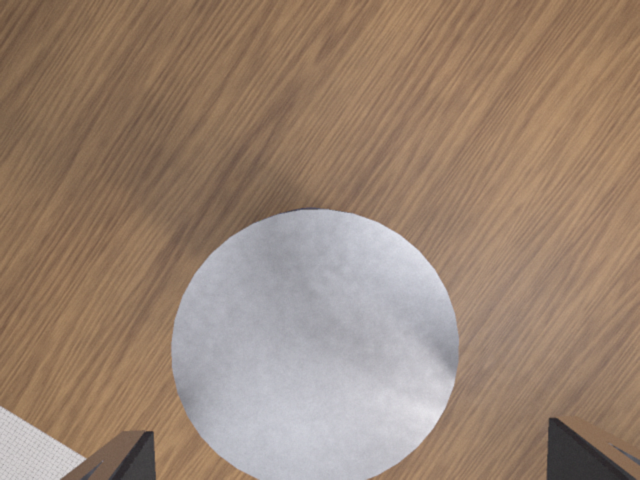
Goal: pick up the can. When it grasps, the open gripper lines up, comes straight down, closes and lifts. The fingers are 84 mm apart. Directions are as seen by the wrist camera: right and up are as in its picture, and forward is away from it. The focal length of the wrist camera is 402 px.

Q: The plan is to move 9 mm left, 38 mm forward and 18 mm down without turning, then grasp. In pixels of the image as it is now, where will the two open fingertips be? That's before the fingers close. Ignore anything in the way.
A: (176, 452) and (447, 443)

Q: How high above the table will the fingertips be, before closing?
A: 93 mm

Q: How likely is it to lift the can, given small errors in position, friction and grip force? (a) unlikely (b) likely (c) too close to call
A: a

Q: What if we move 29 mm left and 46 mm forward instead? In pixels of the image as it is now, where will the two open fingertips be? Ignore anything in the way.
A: (123, 384) and (380, 377)

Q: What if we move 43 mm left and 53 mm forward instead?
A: (92, 377) and (337, 370)
